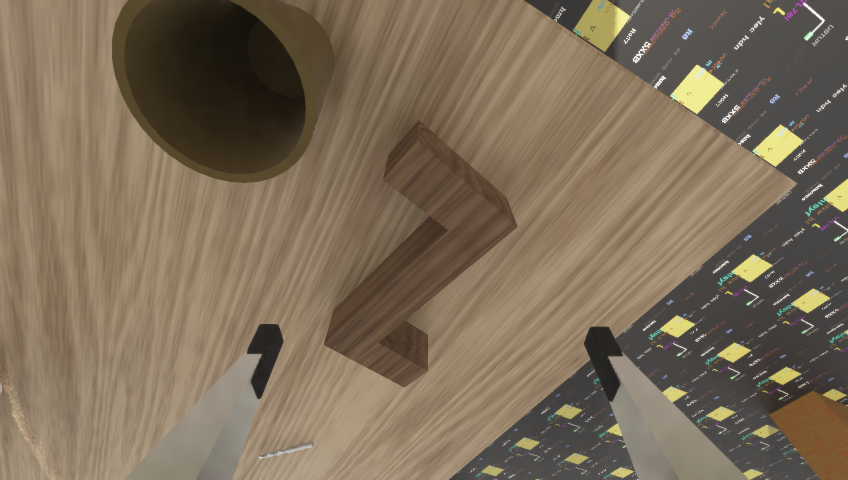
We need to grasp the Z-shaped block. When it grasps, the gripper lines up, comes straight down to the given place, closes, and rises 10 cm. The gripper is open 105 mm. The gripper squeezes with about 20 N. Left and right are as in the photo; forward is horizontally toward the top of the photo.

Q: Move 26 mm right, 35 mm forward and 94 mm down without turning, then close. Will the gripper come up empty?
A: Yes
